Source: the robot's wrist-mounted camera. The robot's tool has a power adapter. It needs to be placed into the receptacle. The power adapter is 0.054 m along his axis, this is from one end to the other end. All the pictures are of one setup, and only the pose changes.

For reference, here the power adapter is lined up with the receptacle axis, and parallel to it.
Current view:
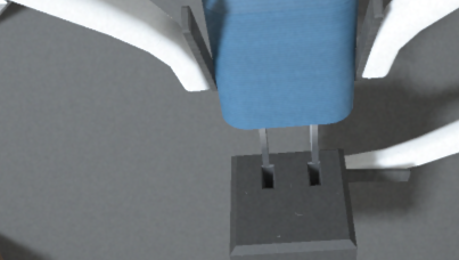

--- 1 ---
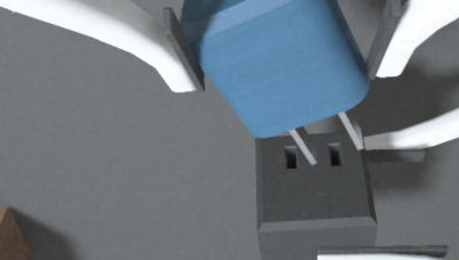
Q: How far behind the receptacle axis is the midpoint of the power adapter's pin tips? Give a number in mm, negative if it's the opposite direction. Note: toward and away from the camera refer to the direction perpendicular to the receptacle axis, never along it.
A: -9

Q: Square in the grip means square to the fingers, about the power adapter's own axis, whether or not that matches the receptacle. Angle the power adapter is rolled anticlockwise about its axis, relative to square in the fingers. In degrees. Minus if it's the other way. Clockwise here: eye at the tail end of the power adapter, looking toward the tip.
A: 0

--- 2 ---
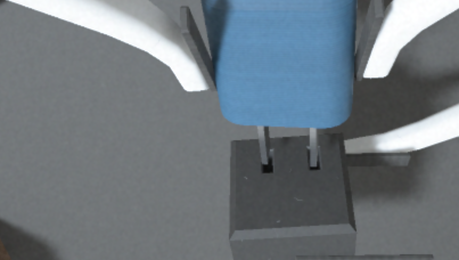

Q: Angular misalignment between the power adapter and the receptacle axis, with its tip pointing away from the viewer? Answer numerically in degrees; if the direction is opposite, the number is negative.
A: -2

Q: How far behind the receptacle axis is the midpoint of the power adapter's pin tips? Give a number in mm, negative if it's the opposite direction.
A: -3

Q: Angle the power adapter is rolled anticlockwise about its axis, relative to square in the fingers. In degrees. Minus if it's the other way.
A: -9

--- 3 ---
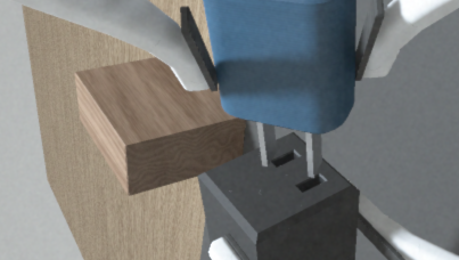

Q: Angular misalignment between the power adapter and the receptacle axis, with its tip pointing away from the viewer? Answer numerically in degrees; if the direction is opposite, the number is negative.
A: 1

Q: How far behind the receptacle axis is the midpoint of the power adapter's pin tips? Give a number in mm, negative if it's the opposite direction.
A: -9

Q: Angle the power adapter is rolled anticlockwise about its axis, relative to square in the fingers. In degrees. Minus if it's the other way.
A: -25

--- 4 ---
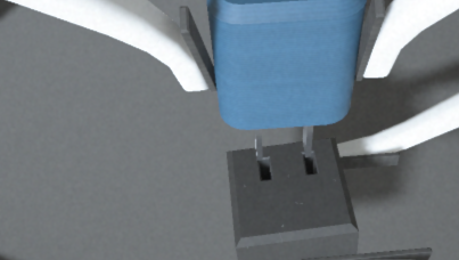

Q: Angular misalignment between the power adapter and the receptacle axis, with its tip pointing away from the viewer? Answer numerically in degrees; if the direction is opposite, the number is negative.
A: 5

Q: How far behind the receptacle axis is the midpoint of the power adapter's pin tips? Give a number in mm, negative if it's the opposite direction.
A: -2

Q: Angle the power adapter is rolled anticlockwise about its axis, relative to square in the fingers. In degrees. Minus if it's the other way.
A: 2

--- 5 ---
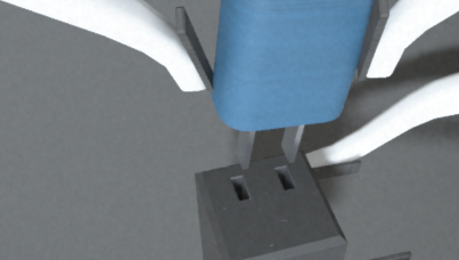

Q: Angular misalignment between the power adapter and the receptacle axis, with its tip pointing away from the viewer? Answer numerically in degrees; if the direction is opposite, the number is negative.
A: -1

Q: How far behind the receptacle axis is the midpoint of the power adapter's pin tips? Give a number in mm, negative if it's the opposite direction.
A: 2

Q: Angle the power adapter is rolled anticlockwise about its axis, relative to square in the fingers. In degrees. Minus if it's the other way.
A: 17

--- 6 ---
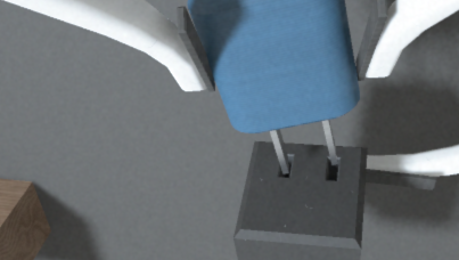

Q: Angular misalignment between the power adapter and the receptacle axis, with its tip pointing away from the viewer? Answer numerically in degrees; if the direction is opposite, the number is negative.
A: -5

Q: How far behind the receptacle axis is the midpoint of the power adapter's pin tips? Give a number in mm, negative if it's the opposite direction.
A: -3

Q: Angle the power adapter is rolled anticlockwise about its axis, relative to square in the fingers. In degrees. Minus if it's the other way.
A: 0

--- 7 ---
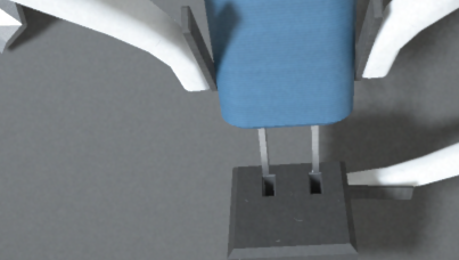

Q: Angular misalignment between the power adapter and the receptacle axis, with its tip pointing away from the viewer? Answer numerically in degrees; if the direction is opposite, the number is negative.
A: -1

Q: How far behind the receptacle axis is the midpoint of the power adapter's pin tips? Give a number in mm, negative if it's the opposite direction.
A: -2

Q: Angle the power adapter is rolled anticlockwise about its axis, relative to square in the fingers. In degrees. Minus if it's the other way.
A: -1
